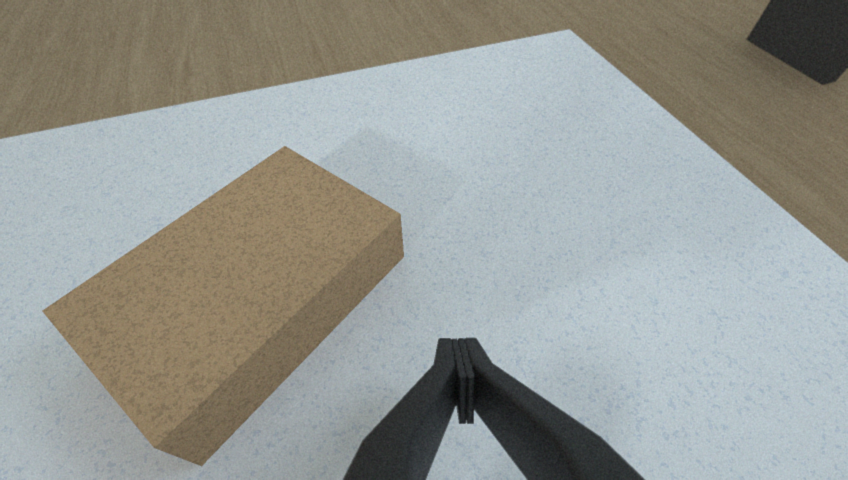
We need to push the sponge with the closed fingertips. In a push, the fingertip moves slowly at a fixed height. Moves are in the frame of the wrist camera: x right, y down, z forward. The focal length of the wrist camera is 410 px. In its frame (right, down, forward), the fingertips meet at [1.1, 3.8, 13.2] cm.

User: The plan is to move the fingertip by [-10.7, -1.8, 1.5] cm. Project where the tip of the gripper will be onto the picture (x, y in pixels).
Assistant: [155, 295]

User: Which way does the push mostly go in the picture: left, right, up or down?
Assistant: left

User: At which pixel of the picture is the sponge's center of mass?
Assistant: [250, 279]

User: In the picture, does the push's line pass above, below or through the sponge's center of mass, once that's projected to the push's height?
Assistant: Below it

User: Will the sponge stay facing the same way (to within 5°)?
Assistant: No

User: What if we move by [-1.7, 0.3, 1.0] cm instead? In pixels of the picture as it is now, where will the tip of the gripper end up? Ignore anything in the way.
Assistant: [406, 359]

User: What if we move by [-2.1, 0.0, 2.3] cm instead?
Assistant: [397, 339]

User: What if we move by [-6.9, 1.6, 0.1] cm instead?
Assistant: [246, 405]

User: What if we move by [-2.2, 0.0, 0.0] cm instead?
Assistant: [389, 357]

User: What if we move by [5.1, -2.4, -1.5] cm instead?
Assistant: [642, 289]
